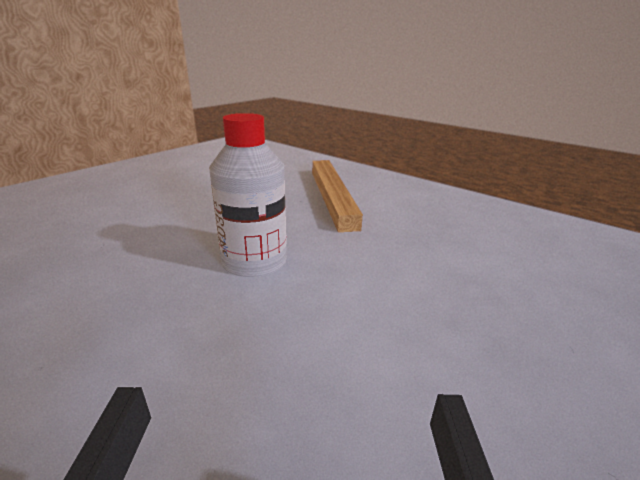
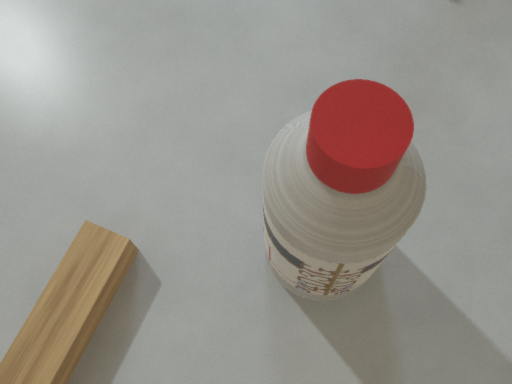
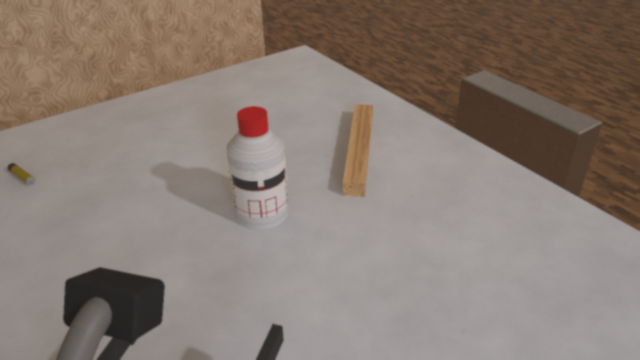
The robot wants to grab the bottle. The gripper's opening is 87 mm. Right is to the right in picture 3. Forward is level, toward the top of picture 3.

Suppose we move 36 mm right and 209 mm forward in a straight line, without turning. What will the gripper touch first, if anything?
The bottle
